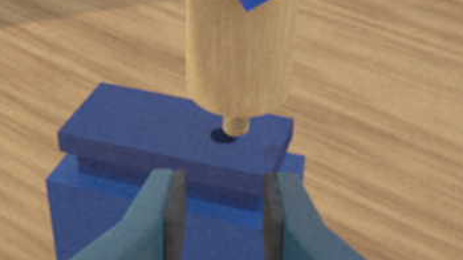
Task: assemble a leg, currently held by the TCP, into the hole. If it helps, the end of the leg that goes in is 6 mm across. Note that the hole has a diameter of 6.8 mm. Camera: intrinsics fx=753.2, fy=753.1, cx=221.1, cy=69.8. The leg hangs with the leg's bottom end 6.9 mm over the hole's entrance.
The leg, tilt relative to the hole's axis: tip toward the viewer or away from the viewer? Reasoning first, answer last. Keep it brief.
Tip at x=235, y=128
20 mm back along its center line: x=239, y=57
If it were straight, that would be at x=237, y=51
The difference has a component of 5.2 px toward the viewer
At about 2.35 px/mm, that's 5.2 / 2.35 = 2.2 mm
Its top leans asin(2.2 / 20) = 6° that way, so its tip points away from the viewer
Answer: Away
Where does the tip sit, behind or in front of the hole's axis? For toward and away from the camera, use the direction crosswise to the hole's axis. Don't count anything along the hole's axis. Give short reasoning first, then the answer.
Tip at x=235, y=128, hole at x=224, y=134
Gap along the axis ≈ 6.9 mm
Pushed straight in, it lands at x=235, y=152
Its miss has a component of 17.2 px toward the viewer
Scale that way ≈ 2.54 px/mm
Offset = 17.2 / 2.54 = 6.8 mm
Answer: In front
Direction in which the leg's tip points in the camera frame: [-0.03, 0.79, 0.61]
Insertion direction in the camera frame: [-0.01, 0.86, 0.52]
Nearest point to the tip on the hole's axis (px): x=224, y=111
